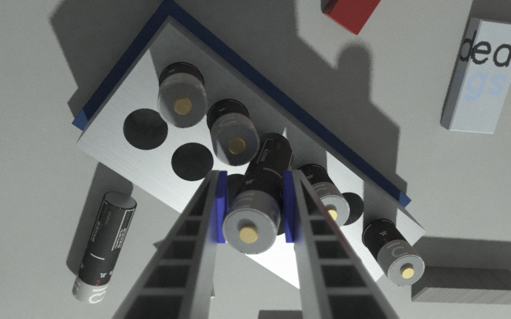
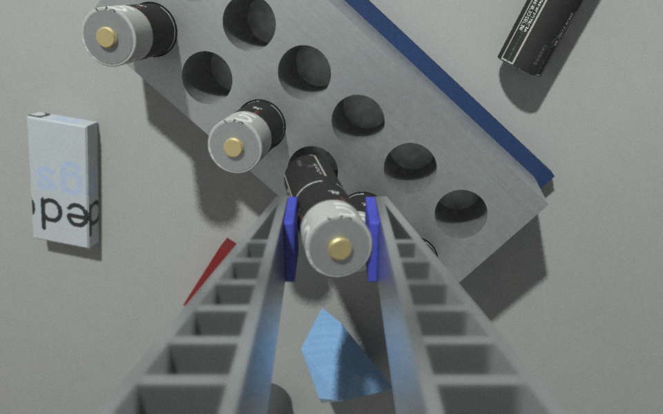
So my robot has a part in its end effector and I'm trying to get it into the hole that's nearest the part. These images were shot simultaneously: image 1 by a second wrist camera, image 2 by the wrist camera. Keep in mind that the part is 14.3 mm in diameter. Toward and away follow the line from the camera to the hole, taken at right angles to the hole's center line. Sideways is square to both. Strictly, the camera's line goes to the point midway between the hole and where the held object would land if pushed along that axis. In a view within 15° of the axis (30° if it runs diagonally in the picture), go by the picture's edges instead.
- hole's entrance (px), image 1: (270, 152)
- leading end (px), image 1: (273, 157)
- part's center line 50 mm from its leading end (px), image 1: (248, 232)
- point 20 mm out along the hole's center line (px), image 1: (281, 174)
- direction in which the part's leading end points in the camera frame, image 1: [0.16, -0.39, 0.91]
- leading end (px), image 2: (308, 178)
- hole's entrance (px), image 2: (312, 171)
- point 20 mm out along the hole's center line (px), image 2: (298, 192)
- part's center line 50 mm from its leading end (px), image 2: (339, 247)
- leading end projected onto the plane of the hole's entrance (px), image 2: (312, 172)
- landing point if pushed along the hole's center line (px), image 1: (270, 150)
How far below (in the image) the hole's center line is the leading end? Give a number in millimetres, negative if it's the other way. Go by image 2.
0.4
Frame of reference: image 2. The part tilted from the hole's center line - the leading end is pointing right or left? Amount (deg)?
left, 18 deg
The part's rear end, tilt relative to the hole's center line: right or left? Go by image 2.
right
